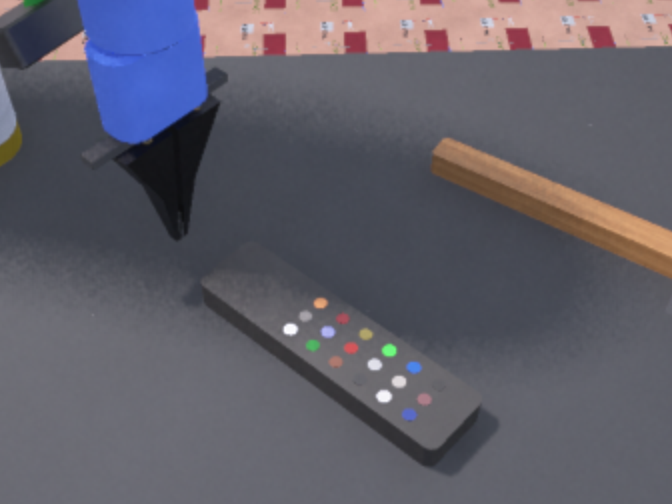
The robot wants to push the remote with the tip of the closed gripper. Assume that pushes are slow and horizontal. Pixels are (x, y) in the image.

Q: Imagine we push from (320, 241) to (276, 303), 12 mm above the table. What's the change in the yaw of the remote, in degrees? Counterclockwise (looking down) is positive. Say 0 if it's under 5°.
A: 16
